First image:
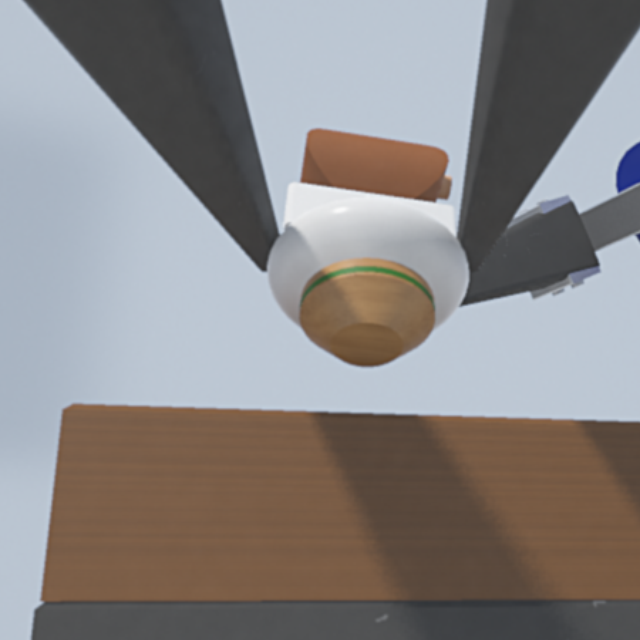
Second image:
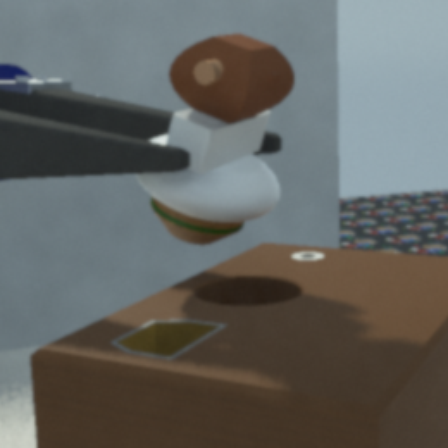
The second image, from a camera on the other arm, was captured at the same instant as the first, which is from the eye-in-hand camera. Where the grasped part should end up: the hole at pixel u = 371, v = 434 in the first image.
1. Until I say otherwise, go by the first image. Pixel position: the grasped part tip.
(366, 345)
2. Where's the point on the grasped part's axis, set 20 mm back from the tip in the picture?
(368, 254)
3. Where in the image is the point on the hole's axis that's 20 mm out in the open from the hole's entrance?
(371, 323)
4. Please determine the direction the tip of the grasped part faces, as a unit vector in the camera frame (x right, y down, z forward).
[0.01, 0.79, -0.62]
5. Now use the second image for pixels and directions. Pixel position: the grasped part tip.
(191, 232)
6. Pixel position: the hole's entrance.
(248, 289)
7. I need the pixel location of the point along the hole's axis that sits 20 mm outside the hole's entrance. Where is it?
(246, 199)
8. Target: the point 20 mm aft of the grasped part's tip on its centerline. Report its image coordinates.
(213, 153)
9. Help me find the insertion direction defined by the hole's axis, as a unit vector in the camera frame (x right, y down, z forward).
[0.03, 0.99, 0.16]
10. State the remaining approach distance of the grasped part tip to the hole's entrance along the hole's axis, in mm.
11 mm
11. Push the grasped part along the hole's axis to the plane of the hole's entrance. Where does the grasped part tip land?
(193, 279)
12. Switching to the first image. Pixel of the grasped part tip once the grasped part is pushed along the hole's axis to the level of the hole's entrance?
(366, 415)
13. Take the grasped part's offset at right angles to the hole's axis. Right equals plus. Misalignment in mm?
-1 mm
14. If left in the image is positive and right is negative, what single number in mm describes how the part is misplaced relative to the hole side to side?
+1 mm
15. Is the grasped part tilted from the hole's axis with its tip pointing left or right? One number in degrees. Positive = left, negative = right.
0
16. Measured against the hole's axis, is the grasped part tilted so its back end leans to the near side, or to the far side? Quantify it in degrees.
21° to the far side
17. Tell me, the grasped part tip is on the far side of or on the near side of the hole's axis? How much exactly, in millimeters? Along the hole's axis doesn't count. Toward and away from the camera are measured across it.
16 mm to the near side
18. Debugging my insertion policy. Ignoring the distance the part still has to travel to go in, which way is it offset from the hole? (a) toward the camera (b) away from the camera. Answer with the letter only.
a
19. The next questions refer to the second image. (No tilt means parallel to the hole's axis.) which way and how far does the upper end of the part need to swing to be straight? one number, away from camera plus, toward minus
+13°
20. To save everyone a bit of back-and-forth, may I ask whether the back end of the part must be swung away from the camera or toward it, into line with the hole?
Away
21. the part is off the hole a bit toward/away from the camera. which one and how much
away, 10 mm
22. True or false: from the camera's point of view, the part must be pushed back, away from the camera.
False
